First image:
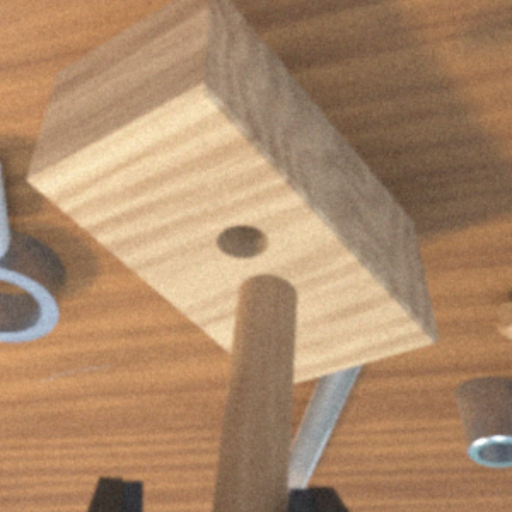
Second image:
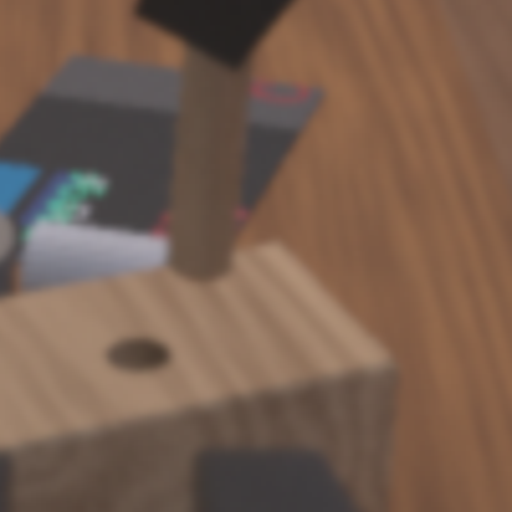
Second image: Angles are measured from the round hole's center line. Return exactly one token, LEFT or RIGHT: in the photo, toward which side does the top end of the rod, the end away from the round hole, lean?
RIGHT
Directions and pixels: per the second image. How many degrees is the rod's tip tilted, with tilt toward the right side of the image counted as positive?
-4°
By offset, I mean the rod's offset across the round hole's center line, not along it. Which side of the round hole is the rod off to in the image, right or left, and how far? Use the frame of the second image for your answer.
Right, 8 mm
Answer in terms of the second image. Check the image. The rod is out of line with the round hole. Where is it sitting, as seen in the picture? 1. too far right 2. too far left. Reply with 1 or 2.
1
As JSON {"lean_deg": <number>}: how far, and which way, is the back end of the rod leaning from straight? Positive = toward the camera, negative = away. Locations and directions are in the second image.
{"lean_deg": -5}
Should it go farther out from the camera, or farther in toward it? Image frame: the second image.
Farther out from the camera, 5 mm.
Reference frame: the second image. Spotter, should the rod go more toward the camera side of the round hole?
No
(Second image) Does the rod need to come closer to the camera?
No.
